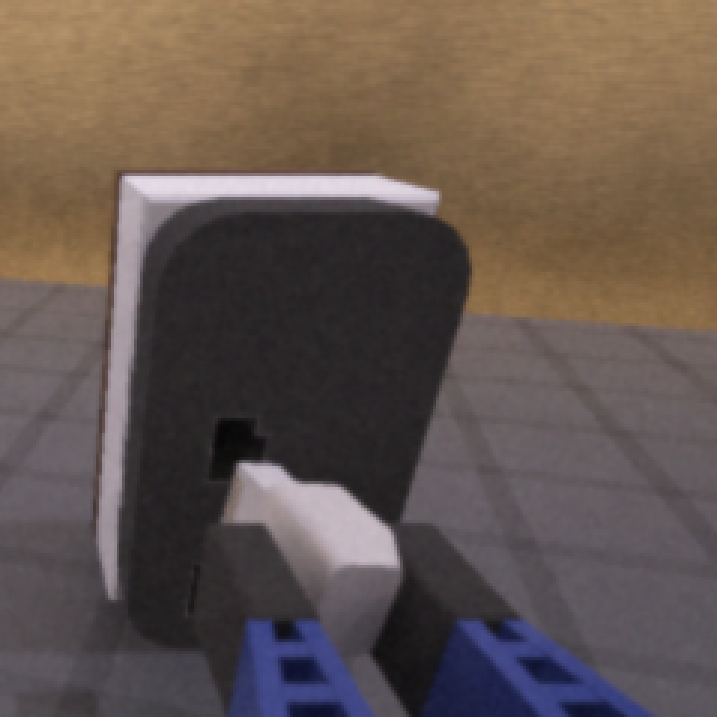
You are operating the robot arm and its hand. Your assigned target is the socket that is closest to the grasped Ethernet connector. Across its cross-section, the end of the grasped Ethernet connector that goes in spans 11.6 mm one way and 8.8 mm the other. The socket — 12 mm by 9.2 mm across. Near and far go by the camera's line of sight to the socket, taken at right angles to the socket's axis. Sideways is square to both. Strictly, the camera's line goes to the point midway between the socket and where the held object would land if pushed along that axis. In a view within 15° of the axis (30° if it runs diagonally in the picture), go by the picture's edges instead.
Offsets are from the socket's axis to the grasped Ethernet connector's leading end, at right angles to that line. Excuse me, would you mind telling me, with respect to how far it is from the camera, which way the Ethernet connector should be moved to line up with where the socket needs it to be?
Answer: Nearer the camera
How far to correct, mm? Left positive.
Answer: -1.7 mm
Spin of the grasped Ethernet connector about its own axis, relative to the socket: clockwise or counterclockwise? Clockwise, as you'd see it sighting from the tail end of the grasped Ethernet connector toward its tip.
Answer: Clockwise
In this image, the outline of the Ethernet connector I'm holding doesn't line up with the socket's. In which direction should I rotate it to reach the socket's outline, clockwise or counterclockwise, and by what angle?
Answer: Counterclockwise, 7.0°.
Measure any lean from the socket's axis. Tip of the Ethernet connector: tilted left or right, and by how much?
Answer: Left by 6.6°
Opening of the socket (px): [232, 450]
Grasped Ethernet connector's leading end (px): [247, 497]
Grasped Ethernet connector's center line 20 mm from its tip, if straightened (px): [286, 562]
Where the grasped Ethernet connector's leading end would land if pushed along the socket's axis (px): [229, 465]
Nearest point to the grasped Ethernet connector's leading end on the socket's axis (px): [250, 480]
